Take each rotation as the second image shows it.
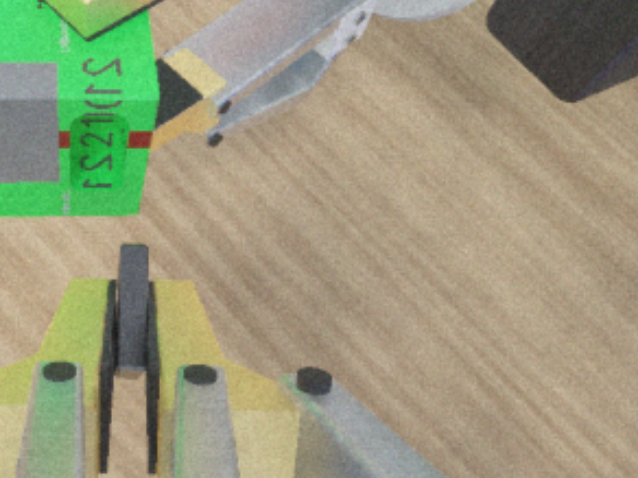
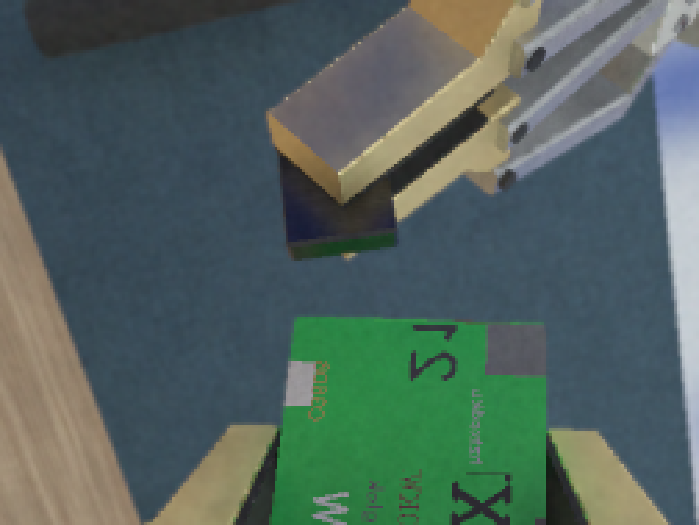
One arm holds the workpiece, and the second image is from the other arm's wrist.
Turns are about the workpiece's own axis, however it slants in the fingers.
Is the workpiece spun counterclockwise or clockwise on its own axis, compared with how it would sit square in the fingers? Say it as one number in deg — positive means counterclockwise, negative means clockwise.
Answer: 3

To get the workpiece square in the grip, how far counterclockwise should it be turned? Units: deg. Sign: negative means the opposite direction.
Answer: -3
